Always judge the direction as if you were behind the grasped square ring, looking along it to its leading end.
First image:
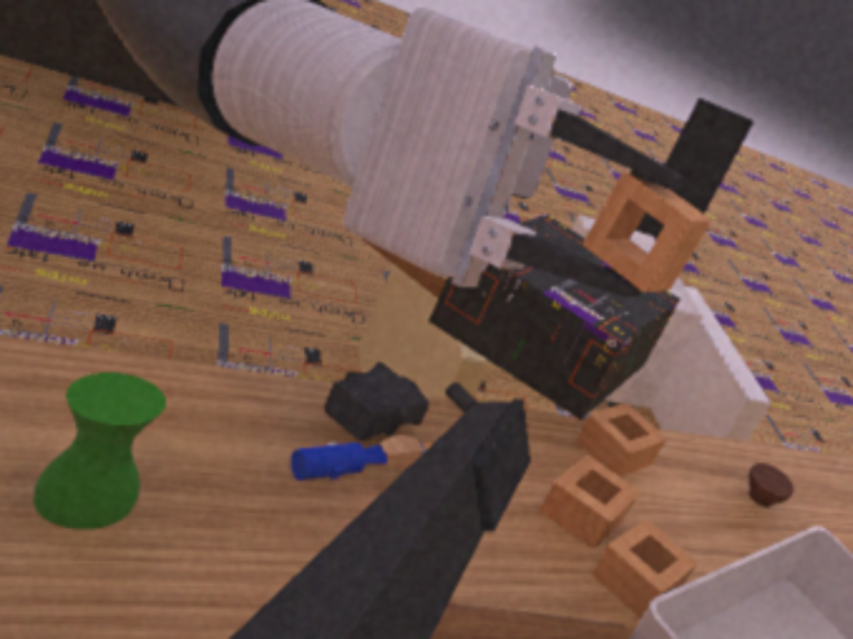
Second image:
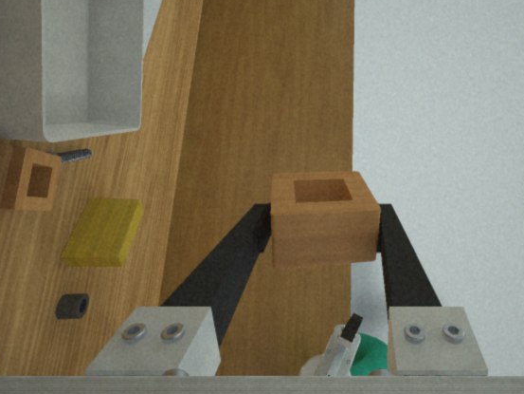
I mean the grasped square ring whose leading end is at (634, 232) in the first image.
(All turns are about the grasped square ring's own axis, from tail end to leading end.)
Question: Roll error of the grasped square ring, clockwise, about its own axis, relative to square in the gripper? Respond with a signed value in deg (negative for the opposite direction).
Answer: -12
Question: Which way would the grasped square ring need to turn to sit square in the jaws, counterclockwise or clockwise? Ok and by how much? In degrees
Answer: Clockwise, 12 degrees
